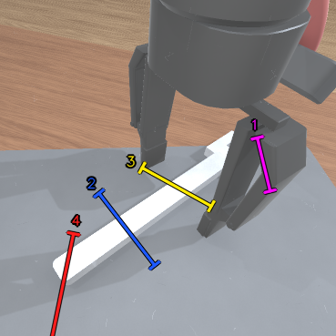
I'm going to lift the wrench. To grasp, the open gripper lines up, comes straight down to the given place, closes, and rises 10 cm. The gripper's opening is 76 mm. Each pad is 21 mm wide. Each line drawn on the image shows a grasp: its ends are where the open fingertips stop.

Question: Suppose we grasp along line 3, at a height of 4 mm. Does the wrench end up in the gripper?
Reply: Yes.
